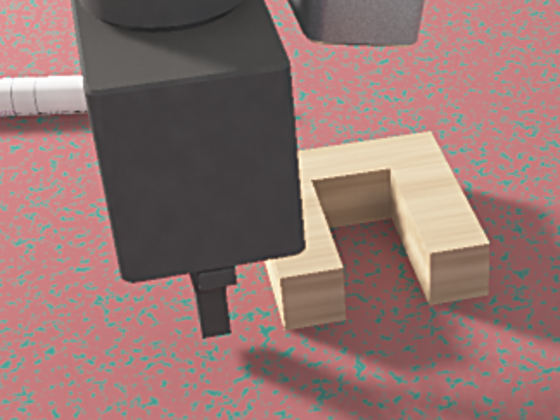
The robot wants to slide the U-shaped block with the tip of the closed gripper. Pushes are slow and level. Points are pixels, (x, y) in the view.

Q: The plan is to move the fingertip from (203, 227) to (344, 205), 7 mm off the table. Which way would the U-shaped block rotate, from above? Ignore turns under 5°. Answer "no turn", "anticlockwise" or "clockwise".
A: clockwise
